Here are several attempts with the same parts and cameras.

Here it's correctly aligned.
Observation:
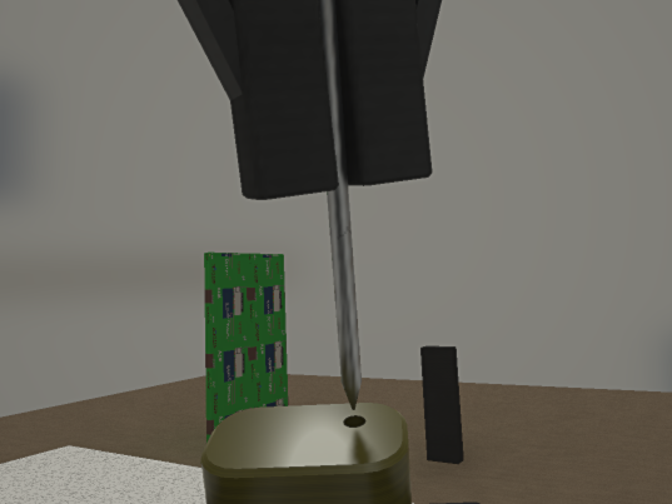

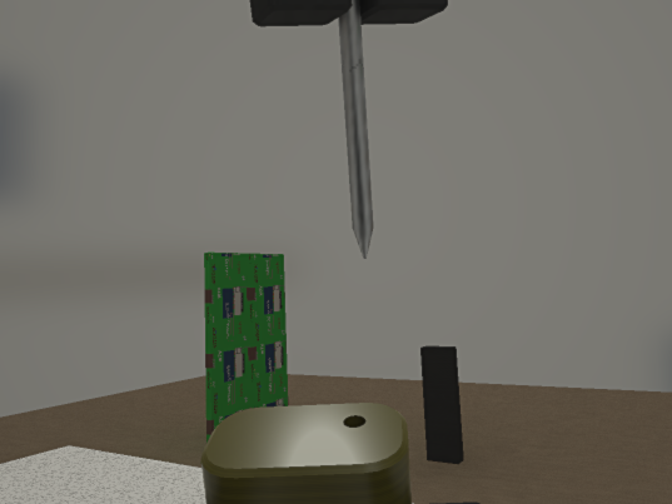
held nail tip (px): (365, 258)
